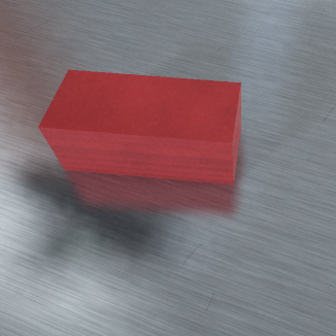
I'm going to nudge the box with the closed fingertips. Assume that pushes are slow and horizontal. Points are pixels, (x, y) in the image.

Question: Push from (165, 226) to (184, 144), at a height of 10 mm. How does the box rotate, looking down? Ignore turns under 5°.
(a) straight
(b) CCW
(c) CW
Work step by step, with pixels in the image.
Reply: In the image, it goes mostly up.
The center of mass is at (150, 127). Projected to the push's height, it's at (153, 136).
The push's line passes right of the center of mass.
Pushing up, right of the center of mass, turns it counterclockwise.
Answer: b
